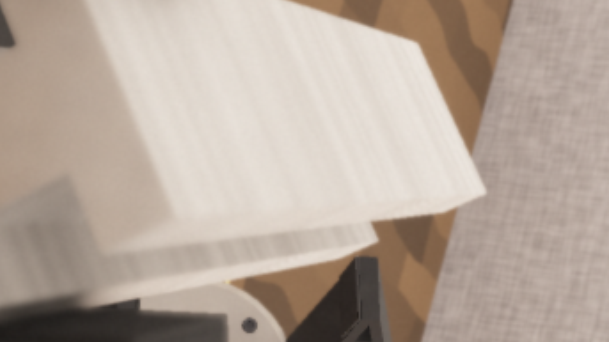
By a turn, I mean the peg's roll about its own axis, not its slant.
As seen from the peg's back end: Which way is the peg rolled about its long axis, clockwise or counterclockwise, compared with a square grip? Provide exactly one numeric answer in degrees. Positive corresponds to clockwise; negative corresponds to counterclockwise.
-25

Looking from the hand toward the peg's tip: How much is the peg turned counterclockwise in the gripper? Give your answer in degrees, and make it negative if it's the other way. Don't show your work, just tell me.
25

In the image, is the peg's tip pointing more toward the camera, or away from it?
away

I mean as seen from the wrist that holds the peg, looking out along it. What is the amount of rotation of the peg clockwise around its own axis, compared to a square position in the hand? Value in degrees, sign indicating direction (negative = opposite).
-25

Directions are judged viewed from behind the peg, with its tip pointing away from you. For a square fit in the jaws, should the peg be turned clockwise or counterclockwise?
clockwise
